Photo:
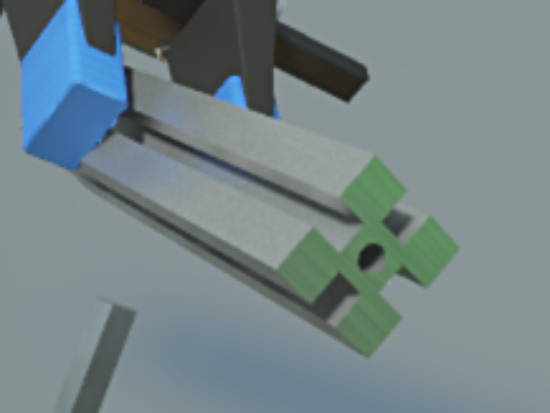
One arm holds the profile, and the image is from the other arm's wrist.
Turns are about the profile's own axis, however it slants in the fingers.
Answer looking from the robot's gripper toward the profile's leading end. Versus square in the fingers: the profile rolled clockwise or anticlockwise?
anticlockwise
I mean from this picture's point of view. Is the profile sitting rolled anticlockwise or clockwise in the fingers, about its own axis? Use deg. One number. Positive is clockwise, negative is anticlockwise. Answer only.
+20
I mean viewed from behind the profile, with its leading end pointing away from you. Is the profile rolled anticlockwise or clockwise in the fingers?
anticlockwise
